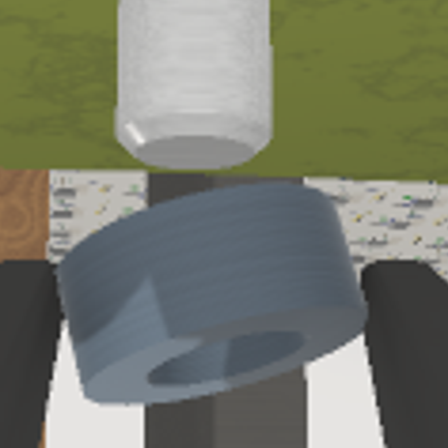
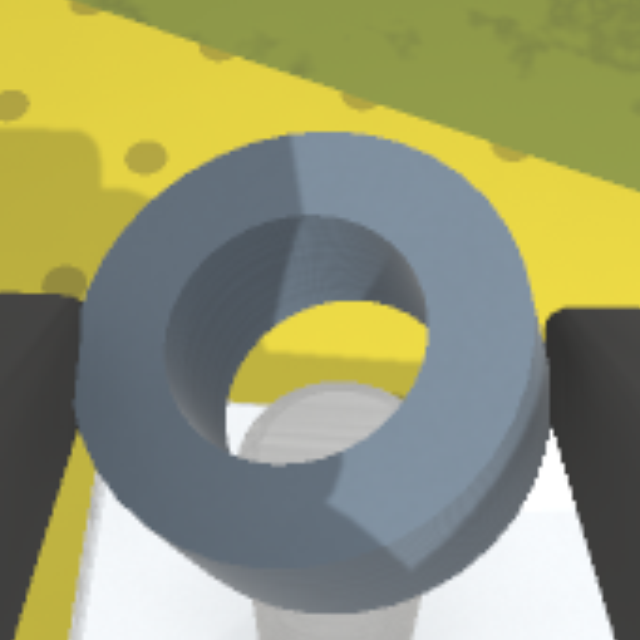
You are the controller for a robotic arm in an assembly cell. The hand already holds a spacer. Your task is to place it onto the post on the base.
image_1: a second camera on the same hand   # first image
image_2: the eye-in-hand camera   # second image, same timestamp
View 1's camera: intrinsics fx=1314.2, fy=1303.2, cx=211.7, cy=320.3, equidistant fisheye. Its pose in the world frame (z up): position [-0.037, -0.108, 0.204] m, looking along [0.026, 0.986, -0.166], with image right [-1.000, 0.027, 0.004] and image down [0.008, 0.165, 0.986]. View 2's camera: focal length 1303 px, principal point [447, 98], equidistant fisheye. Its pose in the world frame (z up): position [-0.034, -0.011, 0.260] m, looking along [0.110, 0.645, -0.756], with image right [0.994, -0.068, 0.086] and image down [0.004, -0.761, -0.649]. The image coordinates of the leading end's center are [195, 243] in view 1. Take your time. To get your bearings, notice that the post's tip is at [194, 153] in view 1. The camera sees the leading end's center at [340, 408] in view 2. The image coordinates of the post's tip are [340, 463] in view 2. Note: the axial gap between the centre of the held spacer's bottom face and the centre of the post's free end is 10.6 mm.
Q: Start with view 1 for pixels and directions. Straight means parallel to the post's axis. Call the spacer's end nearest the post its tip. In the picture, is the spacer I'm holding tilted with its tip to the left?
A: Yes

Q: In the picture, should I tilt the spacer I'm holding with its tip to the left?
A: No

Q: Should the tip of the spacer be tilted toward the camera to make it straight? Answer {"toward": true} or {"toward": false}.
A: {"toward": true}

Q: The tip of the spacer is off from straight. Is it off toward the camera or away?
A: away
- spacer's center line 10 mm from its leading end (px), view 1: [218, 326]
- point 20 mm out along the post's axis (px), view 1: [194, 326]
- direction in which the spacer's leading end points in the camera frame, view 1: [-0.25, -0.93, 0.25]
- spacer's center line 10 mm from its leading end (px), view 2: [307, 357]
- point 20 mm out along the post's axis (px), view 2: [345, 345]
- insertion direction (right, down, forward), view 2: [-0.09, 0.65, 0.76]
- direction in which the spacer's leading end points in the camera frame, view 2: [0.16, 0.56, 0.81]
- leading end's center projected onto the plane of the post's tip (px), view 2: [338, 465]
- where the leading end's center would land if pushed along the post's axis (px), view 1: [195, 152]

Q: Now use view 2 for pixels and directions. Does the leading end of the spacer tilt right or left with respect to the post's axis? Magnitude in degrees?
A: right, 14°

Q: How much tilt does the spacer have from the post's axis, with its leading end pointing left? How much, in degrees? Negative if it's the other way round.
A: -14
